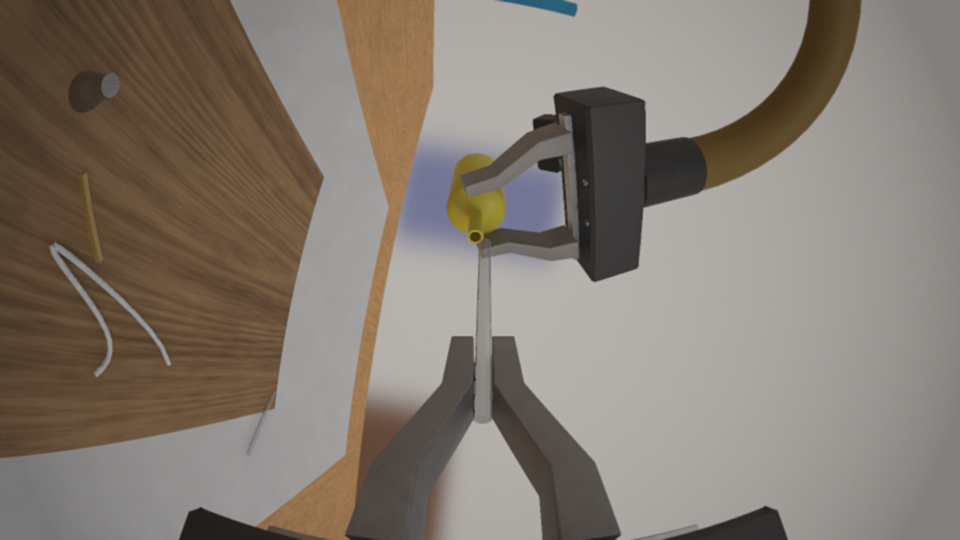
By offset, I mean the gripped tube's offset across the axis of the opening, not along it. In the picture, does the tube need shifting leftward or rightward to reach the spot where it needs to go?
It needs shifting leftward.
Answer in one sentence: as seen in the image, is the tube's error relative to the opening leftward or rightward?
Its error is rightward.
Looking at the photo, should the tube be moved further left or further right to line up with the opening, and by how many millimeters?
Further left, 6 mm
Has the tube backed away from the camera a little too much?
No
